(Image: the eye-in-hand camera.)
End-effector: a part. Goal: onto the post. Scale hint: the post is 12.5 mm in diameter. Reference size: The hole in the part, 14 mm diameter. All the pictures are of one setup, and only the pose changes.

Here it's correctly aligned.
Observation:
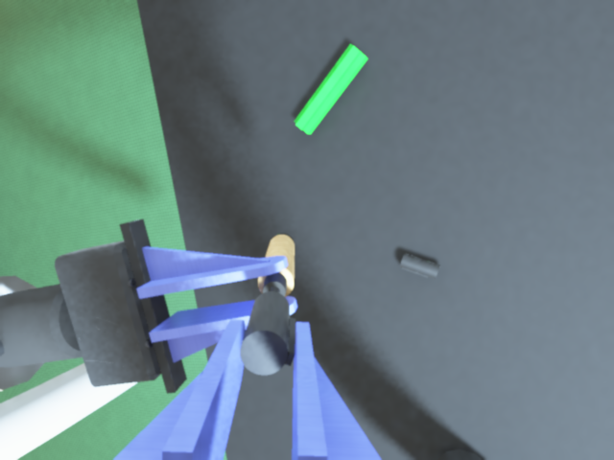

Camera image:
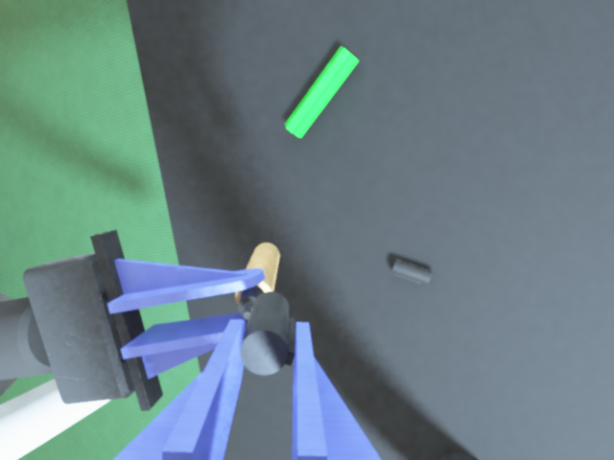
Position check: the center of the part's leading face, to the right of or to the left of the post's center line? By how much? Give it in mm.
right, 9.3 mm

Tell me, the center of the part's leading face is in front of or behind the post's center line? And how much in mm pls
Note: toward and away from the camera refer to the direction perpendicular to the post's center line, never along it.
in front, 7.0 mm

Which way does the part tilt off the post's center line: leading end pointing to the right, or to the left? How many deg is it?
left, 0.5 degrees
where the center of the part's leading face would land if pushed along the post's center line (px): [271, 306]

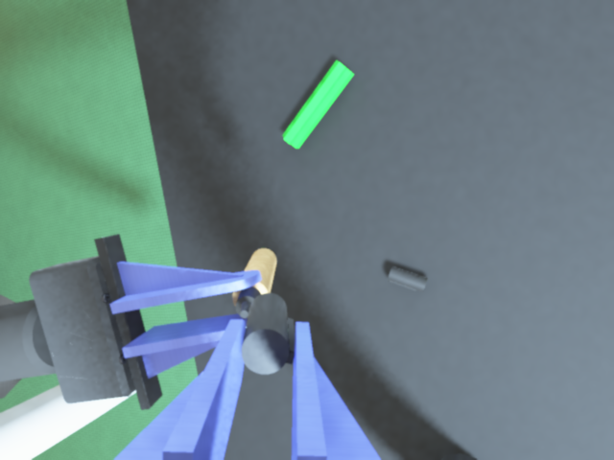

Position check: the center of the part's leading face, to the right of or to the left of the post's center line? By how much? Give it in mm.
right, 10.1 mm

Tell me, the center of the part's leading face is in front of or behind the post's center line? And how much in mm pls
in front, 9.0 mm

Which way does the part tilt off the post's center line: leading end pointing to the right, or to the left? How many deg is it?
left, 2.4 degrees
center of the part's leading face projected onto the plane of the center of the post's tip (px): [270, 302]

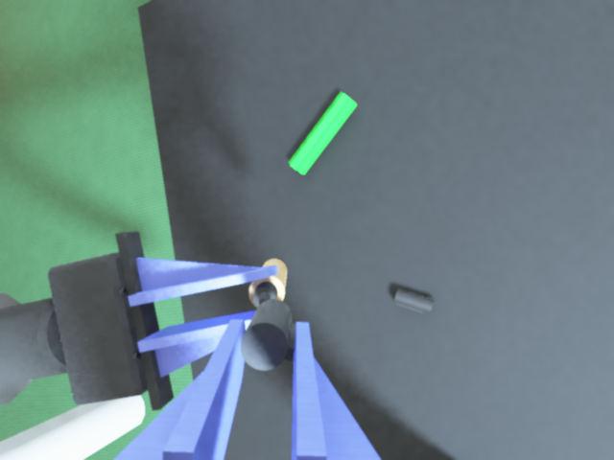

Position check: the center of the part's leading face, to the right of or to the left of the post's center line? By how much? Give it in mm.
right, 5.7 mm

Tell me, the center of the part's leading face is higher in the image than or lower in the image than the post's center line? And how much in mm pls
lower, 3.8 mm

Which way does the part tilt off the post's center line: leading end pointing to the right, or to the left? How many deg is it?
right, 1.6 degrees
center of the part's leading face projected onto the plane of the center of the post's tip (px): [274, 310]

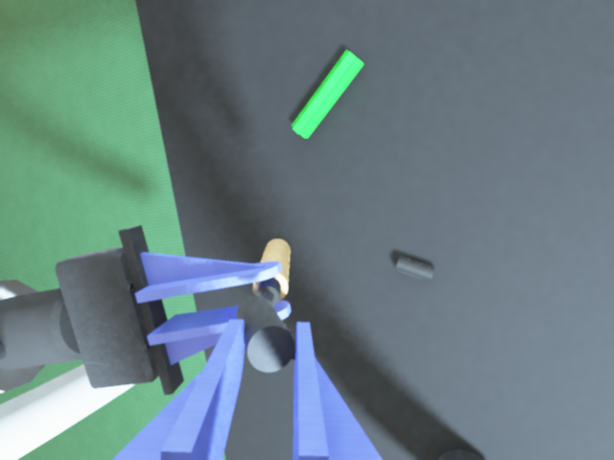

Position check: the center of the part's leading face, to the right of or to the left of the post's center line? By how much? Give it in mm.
left, 4.2 mm

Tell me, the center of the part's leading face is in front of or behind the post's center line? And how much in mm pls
in front, 1.6 mm

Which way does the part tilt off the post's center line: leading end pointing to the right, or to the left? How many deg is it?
left, 12.5 degrees
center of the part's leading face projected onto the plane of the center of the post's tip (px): [258, 299]

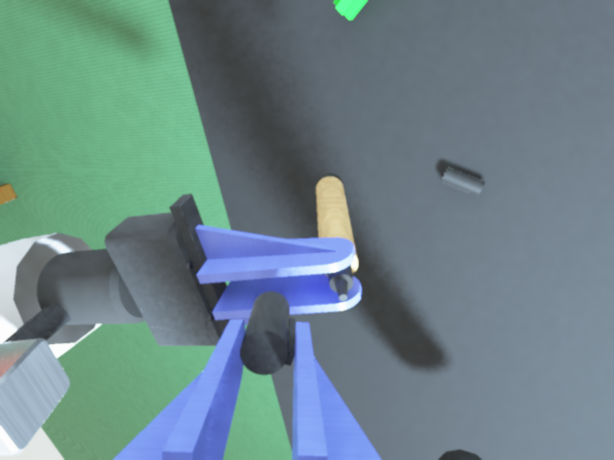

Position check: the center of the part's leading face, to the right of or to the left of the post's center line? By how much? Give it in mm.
left, 32.0 mm

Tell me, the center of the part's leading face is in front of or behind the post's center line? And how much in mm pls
behind, 1.2 mm

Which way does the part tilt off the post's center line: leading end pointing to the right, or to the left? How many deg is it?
left, 1.5 degrees
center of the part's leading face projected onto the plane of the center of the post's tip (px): [272, 300]

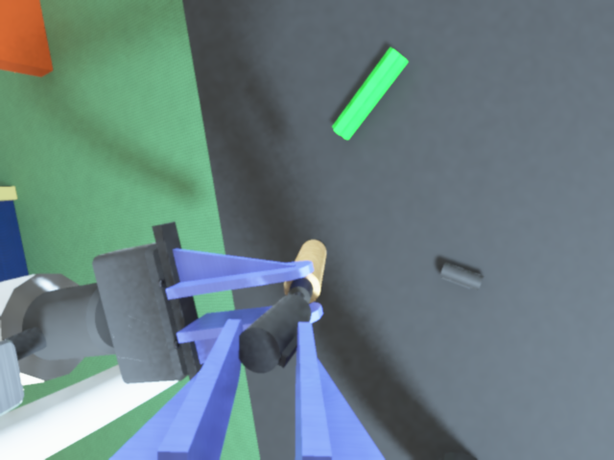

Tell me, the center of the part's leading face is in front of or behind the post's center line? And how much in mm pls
behind, 0.2 mm

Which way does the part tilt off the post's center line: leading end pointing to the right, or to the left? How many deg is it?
right, 11.2 degrees
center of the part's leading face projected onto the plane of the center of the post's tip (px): [296, 305]

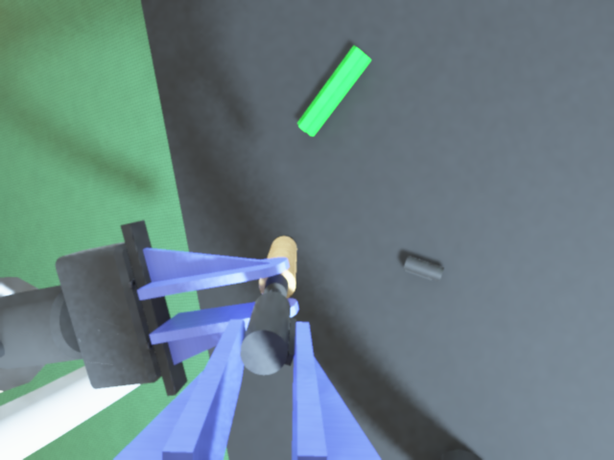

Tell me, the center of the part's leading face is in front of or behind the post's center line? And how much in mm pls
behind, 0.1 mm

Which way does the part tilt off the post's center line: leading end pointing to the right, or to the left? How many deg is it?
right, 0.1 degrees
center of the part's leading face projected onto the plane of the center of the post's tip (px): [273, 301]
